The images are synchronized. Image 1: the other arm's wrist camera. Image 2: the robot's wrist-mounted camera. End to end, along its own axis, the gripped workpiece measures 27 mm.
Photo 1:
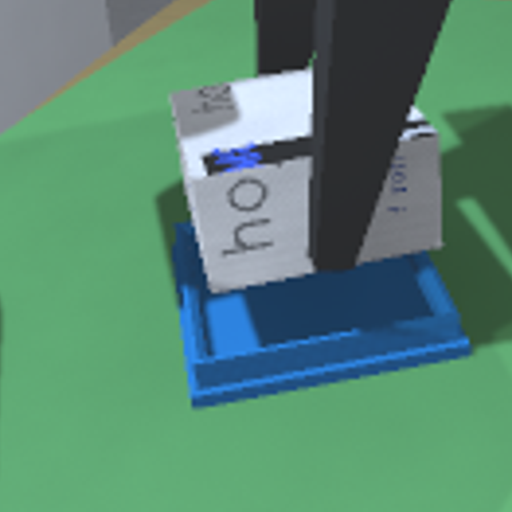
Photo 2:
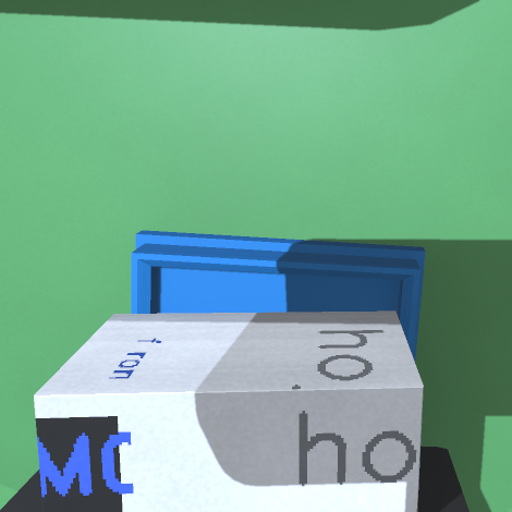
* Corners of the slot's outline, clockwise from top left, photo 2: (147, 268), (403, 283), (384, 507), (146, 498)
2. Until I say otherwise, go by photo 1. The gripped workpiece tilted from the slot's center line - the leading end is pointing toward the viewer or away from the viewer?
Toward
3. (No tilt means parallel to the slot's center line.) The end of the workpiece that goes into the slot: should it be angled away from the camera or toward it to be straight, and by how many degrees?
Away from the camera, 3°
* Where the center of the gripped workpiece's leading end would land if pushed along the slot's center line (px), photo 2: (269, 398)
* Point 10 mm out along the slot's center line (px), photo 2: (264, 421)
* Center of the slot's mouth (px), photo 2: (271, 393)
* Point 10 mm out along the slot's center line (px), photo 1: (300, 230)
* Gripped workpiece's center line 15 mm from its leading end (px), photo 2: (249, 494)
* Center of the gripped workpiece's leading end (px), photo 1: (303, 216)
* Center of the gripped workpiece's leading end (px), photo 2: (259, 438)
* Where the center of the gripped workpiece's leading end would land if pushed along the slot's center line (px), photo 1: (308, 265)
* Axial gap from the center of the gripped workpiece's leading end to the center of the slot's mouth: 13.9 mm
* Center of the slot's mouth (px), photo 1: (304, 265)
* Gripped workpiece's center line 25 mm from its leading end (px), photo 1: (293, 119)
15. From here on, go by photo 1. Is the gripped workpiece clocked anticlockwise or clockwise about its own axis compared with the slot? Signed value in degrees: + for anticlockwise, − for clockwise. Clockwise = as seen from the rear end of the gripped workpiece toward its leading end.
3
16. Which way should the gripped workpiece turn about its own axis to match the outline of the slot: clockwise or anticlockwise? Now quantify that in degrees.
Clockwise, 3°
